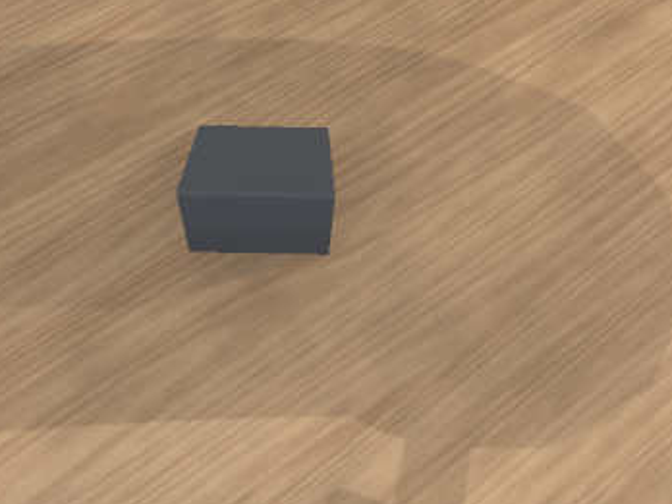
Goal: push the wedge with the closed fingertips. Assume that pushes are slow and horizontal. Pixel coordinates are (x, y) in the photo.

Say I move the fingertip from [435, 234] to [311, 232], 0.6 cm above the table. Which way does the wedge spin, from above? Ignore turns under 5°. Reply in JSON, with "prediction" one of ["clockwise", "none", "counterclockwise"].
{"prediction": "clockwise"}
